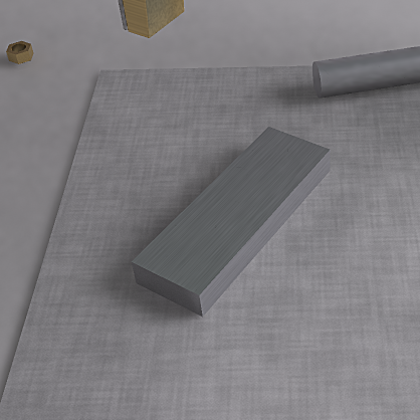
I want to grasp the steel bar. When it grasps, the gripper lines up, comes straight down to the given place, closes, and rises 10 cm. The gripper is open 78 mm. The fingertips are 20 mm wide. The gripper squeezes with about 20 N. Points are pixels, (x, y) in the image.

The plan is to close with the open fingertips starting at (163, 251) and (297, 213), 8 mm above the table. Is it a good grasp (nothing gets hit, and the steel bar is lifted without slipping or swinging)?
No
